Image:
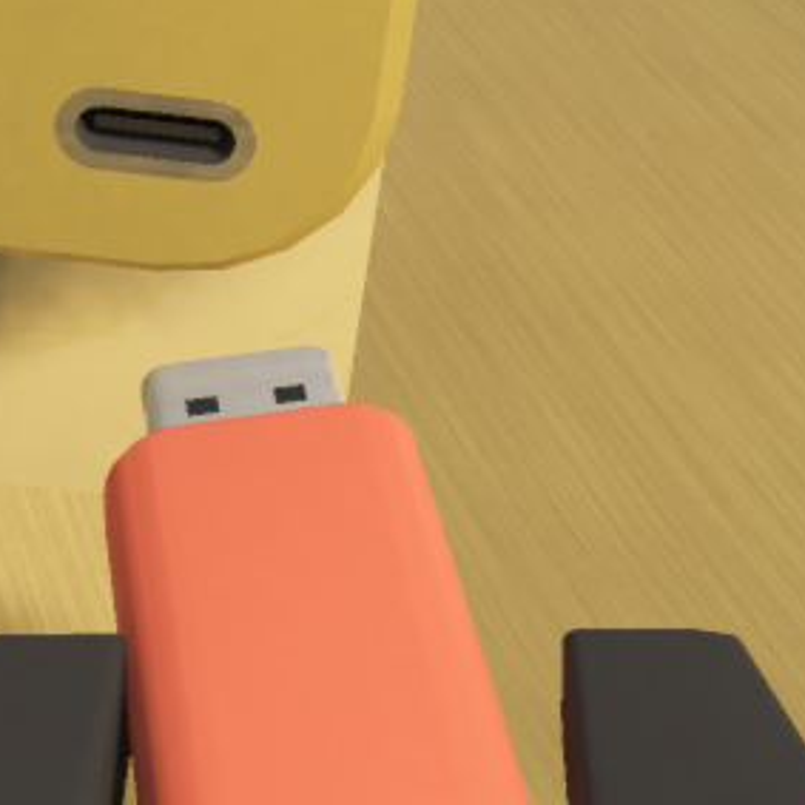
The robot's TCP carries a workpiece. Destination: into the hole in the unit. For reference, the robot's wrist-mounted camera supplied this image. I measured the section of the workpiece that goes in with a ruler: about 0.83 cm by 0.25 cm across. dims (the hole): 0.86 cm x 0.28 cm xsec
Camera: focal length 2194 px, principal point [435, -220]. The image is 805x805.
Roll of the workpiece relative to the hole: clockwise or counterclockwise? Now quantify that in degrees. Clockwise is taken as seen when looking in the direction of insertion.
Counterclockwise, 8°

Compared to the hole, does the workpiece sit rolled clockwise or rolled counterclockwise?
Counterclockwise

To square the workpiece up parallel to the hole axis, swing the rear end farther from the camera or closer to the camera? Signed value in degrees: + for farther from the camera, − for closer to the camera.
0

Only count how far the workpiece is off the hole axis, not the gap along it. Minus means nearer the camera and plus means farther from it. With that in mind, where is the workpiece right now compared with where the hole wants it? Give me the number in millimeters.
-2.9 mm

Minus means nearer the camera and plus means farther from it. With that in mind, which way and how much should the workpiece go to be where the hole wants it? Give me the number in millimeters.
+2.9 mm

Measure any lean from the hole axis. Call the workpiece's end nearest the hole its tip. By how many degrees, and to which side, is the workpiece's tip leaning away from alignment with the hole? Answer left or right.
12 degrees, left

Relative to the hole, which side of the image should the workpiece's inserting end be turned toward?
Right

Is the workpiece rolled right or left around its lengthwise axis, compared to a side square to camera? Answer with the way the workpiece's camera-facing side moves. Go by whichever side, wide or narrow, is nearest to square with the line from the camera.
Right
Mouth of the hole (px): [155, 135]
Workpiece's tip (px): [236, 374]
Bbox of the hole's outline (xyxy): [75, 105, 235, 164]
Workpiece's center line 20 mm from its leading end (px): [314, 734]
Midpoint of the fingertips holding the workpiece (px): [347, 679]
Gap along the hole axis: 23.9 mm
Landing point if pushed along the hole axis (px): [269, 105]
